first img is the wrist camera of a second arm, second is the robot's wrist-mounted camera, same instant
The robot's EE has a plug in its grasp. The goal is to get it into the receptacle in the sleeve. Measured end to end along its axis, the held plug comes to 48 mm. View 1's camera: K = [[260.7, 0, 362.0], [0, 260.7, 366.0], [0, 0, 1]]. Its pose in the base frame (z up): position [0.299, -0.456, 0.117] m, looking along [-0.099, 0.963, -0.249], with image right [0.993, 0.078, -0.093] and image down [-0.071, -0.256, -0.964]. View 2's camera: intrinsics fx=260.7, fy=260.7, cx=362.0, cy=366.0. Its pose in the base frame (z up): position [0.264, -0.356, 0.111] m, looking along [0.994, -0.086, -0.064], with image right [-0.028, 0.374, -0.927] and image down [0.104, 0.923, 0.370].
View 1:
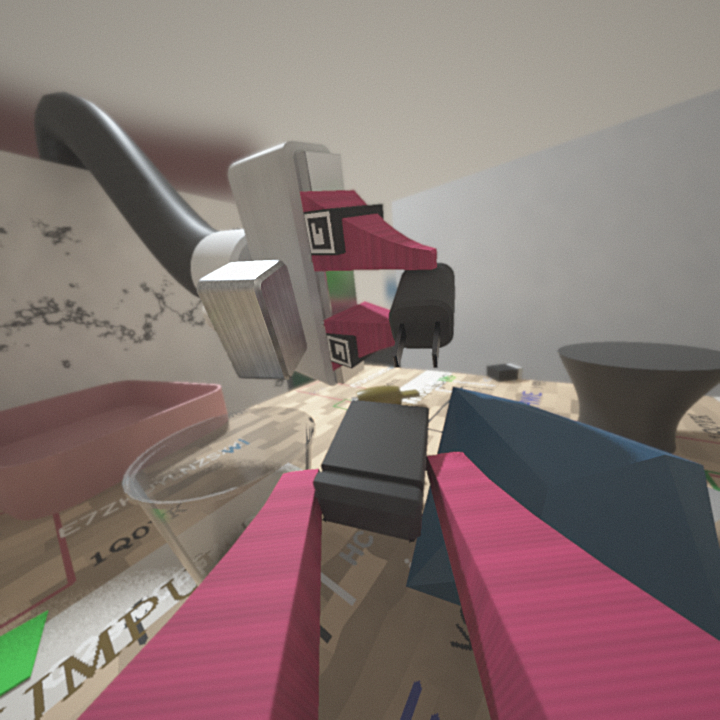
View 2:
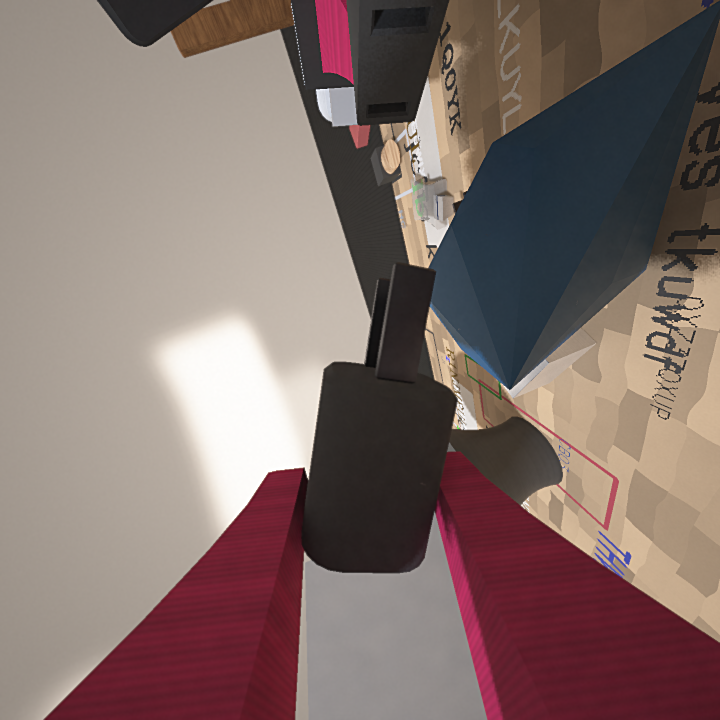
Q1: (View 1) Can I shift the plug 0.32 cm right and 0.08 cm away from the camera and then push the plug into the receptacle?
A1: No. That move goes the wrong way. Tilt the plug's rear end 14.3° away from the camera, pivoting on its tip. Roll it 5.6° counterclockwise, as seen from its rear end. Move the plug 0.32 cm left and 0.08 cm away from the camera. Then guide it straight in.

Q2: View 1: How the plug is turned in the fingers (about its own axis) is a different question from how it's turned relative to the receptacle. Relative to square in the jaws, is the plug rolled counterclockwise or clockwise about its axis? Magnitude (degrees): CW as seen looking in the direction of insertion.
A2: clockwise, 5.4°
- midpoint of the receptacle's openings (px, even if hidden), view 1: [389, 420]
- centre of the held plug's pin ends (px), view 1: [414, 362]
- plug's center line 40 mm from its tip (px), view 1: [426, 296]
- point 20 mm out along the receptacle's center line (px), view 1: [401, 375]
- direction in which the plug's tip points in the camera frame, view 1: [-0.25, 0.71, -0.66]
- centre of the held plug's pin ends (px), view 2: [402, 274]
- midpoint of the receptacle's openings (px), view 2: [393, 73]
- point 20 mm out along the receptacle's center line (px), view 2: [403, 215]
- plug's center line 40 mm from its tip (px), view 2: [366, 486]
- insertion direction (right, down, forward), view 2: [-0.09, -0.99, -0.12]
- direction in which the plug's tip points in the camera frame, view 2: [0.16, -0.98, -0.13]
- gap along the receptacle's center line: 2.81 cm
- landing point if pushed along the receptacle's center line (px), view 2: [389, 93]
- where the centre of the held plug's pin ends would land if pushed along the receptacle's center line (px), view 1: [402, 421]

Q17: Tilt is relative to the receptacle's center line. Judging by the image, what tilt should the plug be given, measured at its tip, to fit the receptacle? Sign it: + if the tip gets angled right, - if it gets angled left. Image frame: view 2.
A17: -14.3°

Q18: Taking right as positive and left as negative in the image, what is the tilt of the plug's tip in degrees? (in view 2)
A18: 14.3°
